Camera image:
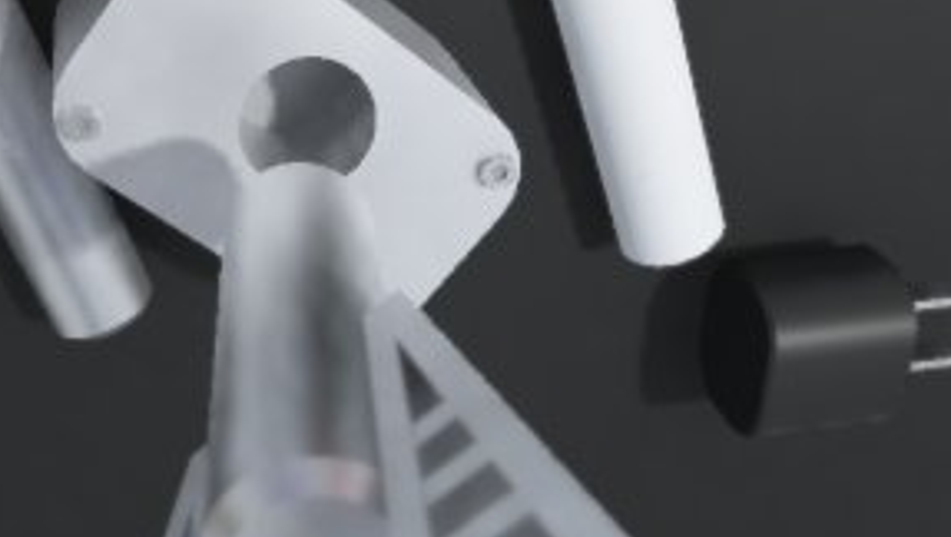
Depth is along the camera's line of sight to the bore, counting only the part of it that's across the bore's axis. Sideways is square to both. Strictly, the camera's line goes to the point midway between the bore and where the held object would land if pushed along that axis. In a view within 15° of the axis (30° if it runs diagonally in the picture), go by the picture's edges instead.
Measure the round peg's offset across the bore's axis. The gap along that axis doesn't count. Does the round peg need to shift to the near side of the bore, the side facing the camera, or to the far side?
near

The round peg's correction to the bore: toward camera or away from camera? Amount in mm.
Toward camera, 2.1 mm.

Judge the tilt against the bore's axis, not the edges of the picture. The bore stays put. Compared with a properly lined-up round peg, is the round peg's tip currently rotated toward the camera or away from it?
The tip is rotated 6° away from the camera.

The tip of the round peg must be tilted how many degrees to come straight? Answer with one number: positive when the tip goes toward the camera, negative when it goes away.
+6°

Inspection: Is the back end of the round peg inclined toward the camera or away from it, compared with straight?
The back end is inclined 6° toward the camera.

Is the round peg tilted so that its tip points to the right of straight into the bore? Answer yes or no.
yes

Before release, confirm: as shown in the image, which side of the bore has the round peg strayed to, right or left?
Left

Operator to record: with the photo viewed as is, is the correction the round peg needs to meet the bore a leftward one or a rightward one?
Rightward
